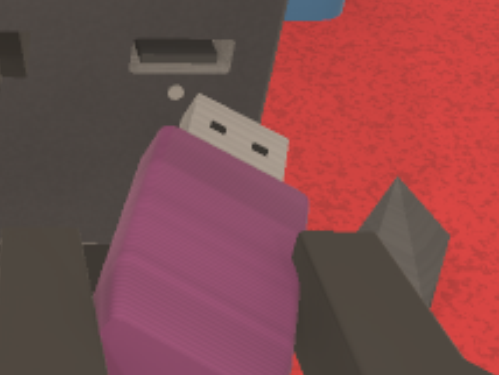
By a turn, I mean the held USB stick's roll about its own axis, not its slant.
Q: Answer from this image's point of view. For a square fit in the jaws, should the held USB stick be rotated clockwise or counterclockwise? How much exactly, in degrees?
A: counterclockwise, 20°
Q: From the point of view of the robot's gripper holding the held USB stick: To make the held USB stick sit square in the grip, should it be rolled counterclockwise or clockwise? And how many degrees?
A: counterclockwise, 20°
